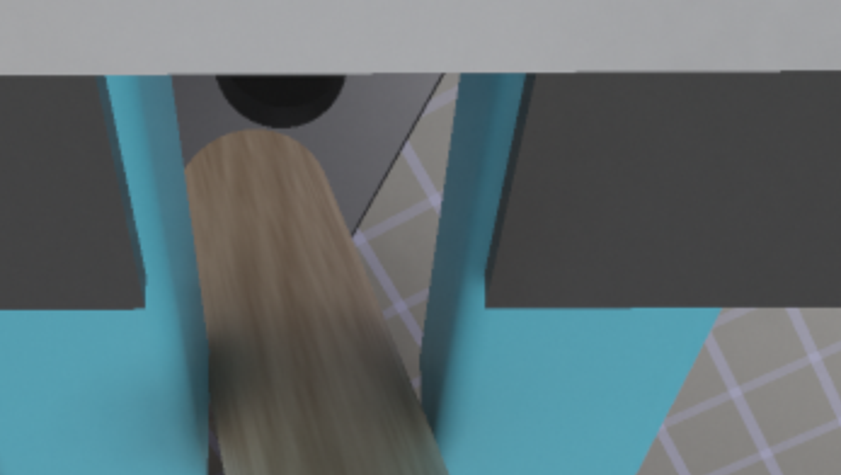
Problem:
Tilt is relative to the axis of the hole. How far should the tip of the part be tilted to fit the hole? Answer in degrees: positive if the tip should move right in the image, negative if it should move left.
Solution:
+10°
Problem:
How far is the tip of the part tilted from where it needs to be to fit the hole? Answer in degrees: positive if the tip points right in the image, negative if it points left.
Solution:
-10°
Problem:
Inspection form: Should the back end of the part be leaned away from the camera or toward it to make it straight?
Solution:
The back end should be leaned 4° away from the camera.
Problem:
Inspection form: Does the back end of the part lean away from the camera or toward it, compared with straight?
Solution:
The back end leans 4° toward the camera.
